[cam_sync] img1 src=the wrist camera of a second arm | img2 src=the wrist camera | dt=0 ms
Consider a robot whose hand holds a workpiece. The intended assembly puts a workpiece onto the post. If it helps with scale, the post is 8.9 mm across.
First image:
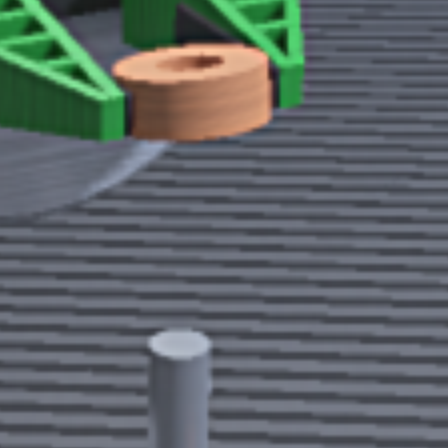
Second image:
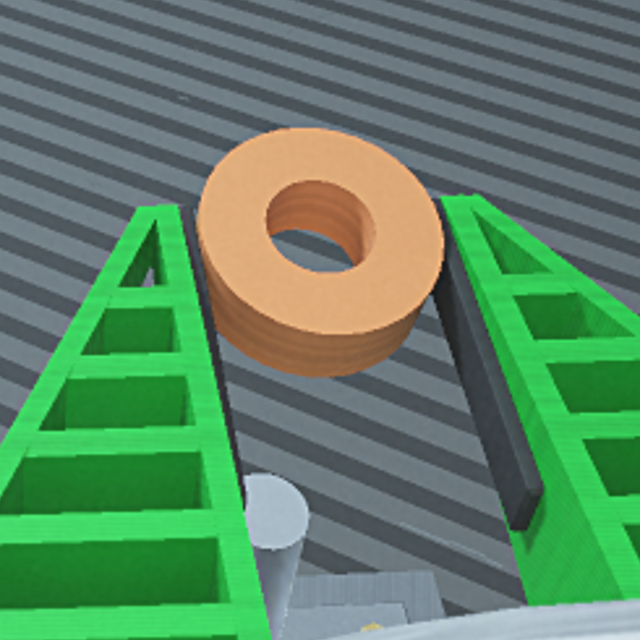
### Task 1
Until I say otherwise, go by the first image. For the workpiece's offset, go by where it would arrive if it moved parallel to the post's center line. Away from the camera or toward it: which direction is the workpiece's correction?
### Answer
Away from the camera.
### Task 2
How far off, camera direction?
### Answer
2.8 mm too close to the camera.
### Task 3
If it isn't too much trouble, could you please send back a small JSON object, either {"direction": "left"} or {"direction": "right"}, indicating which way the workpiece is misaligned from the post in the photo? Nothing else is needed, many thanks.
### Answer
{"direction": "right"}
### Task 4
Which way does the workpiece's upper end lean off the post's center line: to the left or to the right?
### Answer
Left
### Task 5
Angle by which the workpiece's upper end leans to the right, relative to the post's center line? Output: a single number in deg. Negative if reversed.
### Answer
-5
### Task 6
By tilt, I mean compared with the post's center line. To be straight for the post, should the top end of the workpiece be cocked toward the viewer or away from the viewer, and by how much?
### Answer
Toward the viewer, 8°
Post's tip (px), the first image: (179, 343)
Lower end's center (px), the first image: (194, 122)
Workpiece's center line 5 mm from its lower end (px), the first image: (191, 86)
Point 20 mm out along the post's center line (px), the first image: (182, 217)
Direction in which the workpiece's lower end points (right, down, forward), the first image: [0.10, 0.92, 0.37]
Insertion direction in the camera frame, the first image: [0.02, 0.86, 0.51]
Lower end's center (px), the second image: (304, 273)
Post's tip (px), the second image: (266, 510)
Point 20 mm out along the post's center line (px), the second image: (289, 400)
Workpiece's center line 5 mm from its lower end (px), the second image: (313, 245)
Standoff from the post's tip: 35.4 mm
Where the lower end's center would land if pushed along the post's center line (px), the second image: (261, 484)
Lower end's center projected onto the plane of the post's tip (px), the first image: (189, 352)
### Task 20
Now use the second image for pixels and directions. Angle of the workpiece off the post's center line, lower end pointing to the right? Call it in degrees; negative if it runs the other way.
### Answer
-4
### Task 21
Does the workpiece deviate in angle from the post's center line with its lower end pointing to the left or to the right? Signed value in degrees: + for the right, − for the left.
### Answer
-4
